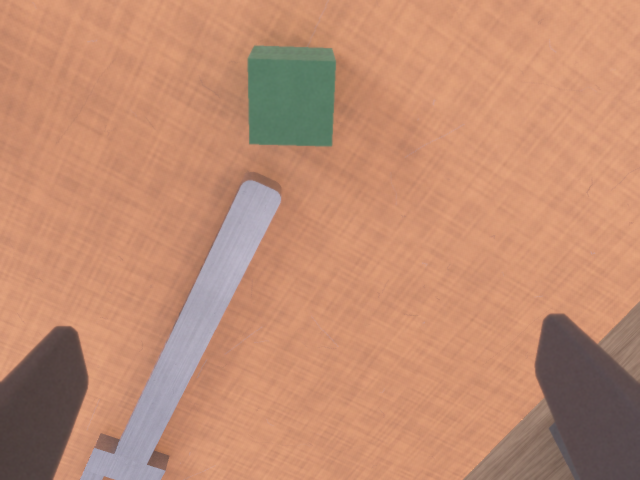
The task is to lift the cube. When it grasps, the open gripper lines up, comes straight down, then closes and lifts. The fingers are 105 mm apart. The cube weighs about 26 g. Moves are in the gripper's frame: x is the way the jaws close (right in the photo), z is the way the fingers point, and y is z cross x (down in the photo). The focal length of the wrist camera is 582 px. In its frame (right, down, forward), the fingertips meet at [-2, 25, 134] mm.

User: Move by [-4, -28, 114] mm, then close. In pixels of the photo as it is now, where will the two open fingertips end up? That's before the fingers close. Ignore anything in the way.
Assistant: [159, 111] and [432, 106]

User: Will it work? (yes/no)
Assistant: yes

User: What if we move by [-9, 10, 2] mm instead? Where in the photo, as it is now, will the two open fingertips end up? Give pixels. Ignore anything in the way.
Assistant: [56, 385] and [490, 373]
